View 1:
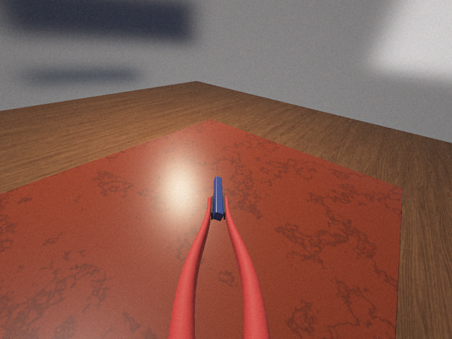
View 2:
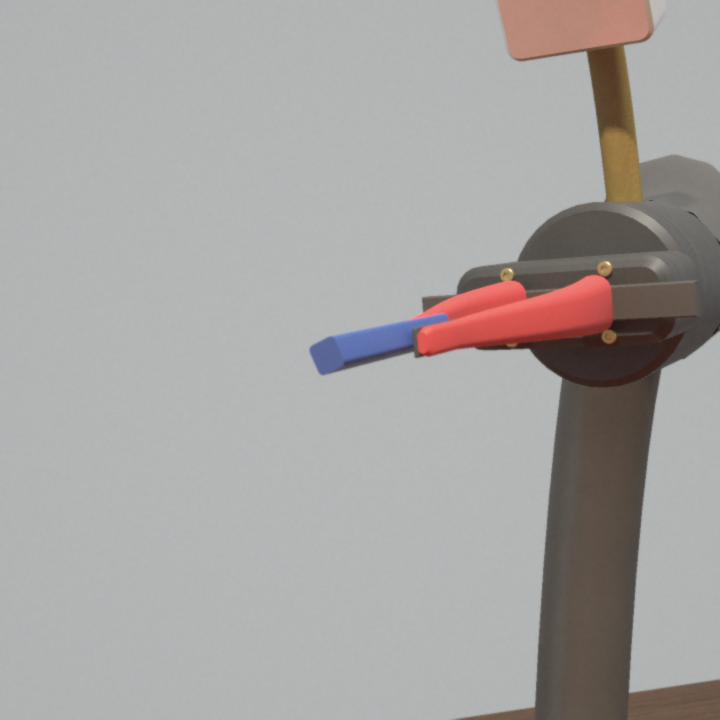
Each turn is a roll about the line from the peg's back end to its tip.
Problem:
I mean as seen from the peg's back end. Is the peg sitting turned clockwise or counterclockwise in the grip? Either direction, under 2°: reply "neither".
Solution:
Clockwise
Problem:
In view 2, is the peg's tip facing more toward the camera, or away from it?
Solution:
Toward
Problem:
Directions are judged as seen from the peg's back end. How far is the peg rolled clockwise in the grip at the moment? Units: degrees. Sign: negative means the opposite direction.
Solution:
22
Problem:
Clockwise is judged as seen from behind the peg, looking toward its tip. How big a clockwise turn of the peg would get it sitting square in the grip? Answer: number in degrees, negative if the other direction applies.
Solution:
-22
